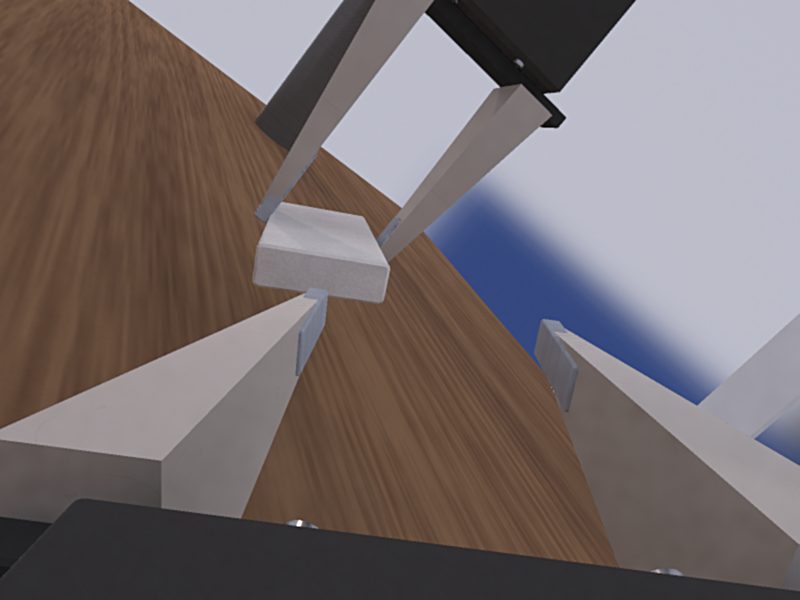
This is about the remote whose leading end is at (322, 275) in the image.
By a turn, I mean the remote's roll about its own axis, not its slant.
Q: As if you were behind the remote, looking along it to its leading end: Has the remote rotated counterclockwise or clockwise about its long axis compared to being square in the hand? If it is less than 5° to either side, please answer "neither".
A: Clockwise
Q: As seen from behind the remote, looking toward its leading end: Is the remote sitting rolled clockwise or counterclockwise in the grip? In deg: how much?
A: 28° clockwise
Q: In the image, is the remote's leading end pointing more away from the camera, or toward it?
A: Toward
